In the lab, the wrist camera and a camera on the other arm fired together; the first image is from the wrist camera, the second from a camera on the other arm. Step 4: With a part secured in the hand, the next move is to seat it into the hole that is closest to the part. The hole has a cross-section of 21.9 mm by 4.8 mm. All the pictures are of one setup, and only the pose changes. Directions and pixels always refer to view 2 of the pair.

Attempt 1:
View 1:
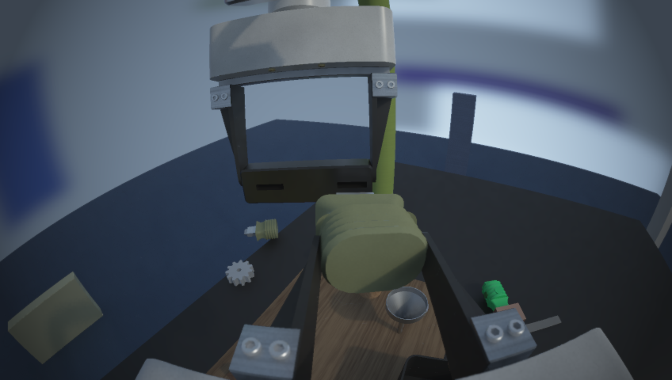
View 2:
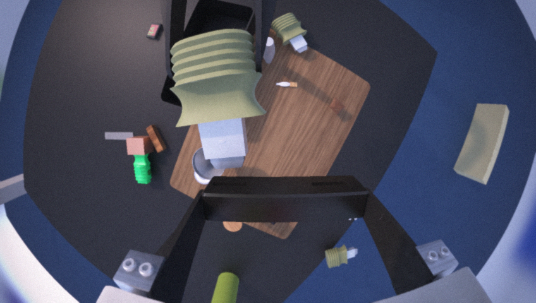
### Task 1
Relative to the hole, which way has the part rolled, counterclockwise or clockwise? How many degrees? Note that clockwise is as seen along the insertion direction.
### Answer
3.8° clockwise

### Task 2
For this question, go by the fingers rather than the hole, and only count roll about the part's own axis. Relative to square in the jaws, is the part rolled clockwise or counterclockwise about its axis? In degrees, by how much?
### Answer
3.9° clockwise

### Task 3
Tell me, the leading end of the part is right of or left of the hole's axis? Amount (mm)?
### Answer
0.3 mm right

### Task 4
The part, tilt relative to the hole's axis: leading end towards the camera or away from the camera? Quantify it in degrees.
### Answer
1.7° towards

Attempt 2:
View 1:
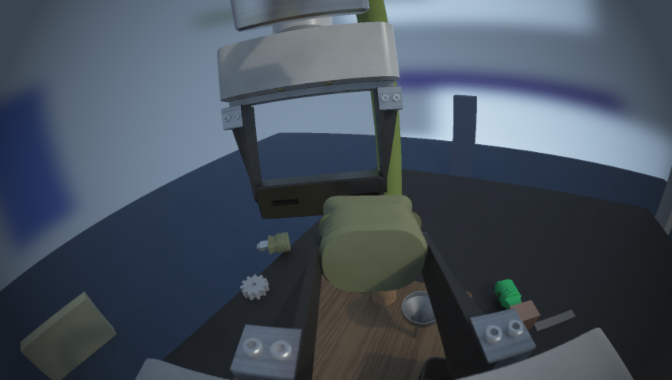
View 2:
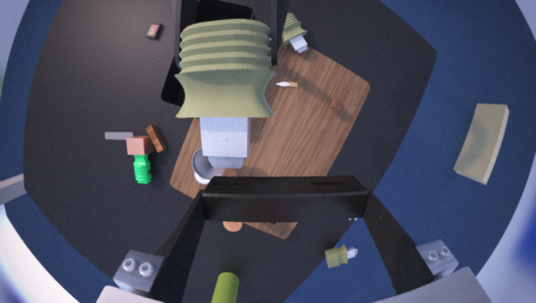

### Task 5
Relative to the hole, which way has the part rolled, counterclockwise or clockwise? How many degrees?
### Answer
3.7° clockwise

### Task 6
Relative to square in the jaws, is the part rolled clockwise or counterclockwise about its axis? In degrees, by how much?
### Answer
0.0°

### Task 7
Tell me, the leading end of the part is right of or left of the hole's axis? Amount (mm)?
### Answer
0.9 mm left

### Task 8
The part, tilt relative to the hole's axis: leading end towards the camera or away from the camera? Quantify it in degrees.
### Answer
0.9° away

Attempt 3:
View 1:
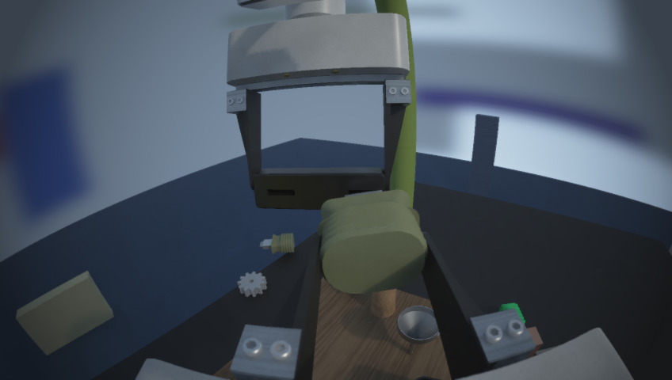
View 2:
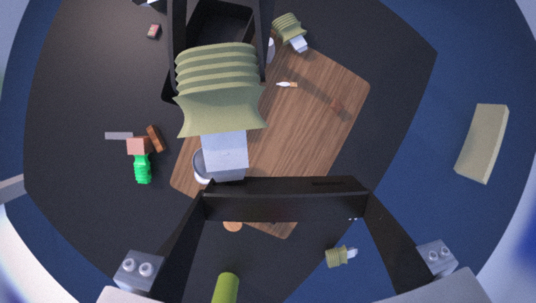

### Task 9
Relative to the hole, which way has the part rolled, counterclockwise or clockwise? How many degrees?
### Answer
7.4° counterclockwise

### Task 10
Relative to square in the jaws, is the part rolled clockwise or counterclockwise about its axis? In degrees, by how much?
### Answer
7.4° counterclockwise

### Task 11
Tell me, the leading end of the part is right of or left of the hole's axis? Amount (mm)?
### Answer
0.2 mm right

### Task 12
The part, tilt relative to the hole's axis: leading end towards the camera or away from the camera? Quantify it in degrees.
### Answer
5.8° towards
